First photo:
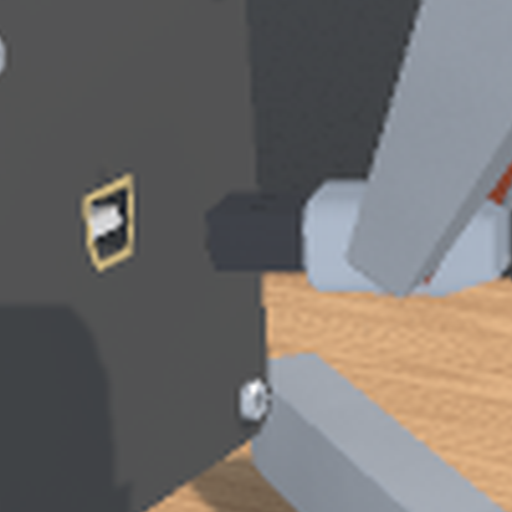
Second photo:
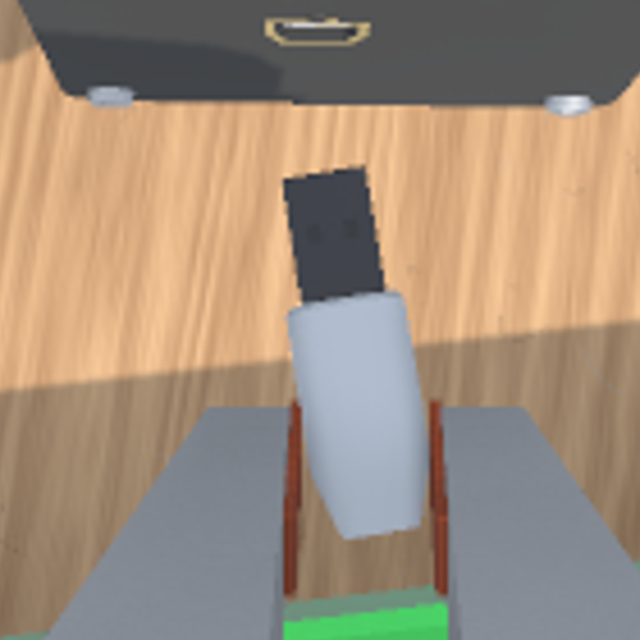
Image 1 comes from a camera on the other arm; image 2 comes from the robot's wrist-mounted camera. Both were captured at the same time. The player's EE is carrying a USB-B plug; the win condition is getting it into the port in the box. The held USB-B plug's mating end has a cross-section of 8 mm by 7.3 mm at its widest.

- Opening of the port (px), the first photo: (110, 224)

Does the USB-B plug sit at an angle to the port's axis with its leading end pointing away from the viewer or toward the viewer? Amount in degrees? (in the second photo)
0°
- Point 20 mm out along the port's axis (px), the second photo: (313, 238)
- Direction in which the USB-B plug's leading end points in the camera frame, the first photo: [-0.93, -0.06, 0.35]

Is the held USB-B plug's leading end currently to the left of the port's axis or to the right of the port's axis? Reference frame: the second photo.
Right
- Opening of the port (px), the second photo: (316, 32)

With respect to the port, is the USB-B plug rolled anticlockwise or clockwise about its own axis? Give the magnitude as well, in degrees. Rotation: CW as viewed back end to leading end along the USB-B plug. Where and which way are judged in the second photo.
3° anticlockwise

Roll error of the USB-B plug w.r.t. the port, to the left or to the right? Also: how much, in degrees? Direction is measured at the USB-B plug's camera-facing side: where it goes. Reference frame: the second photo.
3° left
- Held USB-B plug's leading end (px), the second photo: (324, 177)
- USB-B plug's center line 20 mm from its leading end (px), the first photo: (386, 238)
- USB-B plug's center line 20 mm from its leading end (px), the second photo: (358, 388)

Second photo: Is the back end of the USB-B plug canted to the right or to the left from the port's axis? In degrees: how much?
10° right

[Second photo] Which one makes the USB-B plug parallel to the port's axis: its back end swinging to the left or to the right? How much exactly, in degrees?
10° left
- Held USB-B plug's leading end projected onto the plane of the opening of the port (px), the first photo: (114, 222)

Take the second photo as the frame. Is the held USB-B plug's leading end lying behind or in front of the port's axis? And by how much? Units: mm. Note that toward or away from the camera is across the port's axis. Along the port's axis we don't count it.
0.0 mm
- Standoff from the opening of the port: 14.2 mm
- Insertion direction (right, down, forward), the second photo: [0.01, -0.97, 0.26]
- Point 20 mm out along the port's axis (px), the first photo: (259, 239)
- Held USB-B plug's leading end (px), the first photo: (219, 232)
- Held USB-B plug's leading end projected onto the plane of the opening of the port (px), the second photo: (325, 32)

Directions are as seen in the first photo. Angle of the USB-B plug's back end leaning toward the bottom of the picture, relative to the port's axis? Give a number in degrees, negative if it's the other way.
-3

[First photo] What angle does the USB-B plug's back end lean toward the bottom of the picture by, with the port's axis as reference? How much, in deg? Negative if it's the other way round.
-3
